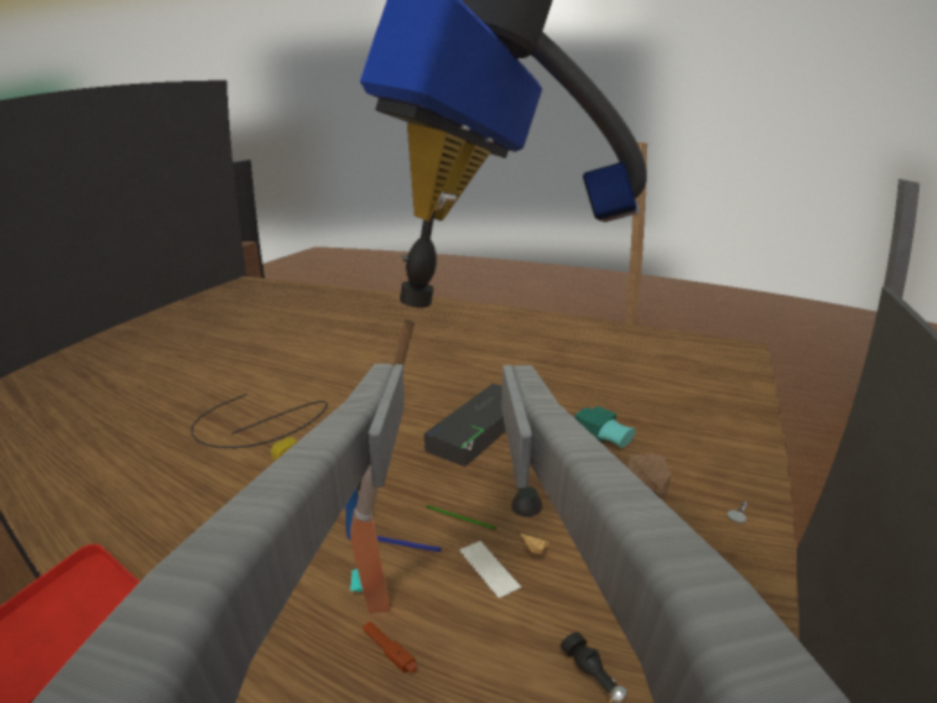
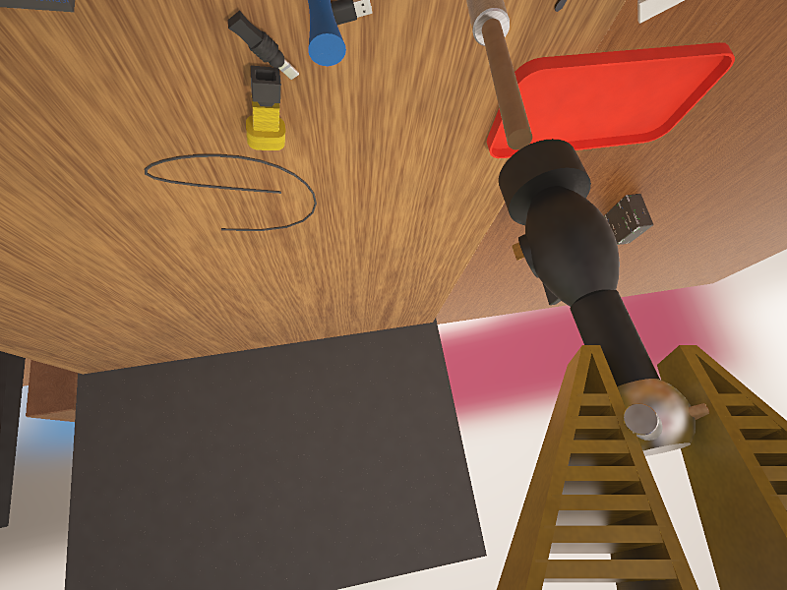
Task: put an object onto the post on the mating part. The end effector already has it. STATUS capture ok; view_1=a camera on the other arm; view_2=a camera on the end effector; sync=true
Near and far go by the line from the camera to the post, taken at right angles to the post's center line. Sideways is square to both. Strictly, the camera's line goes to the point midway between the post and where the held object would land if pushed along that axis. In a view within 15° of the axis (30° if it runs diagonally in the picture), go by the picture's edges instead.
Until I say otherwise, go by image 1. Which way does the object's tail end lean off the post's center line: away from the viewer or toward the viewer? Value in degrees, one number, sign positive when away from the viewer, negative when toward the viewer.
-6
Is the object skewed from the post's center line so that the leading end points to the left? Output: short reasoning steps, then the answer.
Leading end at (415, 301)
30 mm back along its center line: (423, 250)
If it were straight, that would be at (428, 250)
The difference has a component of 5.3 px to the left
At about 1.85 px/mm, that's 5.3 / 1.85 = 2.9 mm
Its tail end leans asin(2.9 / 30) = 6° that way, so its leading end points to the right
Answer: No
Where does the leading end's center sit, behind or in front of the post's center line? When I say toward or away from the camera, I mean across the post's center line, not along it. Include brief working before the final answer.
Image 1: leading end at (415, 301), post at (409, 322)
Image 2: leading end at (536, 170), post at (519, 139)
Let g be the gap along the axis, d the offset away from image 1's camera, and s the offset to the right in image 1
s ≈ 0.4 mm
In image 1 it looks 11.7 mm out along the axis: 0.95 g + 0.3 d = 11.7
In image 2 it looks 1.9 mm across the axis (right is positive): -1.0 d = 1.9
Solving: g = 12.9 mm, d = -1.9 mm
Answer: In front
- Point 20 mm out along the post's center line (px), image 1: (418, 288)
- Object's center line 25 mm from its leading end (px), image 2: (573, 255)
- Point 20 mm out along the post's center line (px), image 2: (533, 195)
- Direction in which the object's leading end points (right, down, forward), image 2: [-0.14, -0.85, 0.52]
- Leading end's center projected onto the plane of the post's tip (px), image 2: (526, 135)
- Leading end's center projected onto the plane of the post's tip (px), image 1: (409, 323)
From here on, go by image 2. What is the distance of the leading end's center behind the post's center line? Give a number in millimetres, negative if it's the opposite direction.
-0.4
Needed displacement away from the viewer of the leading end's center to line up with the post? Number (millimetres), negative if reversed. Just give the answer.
+0.4
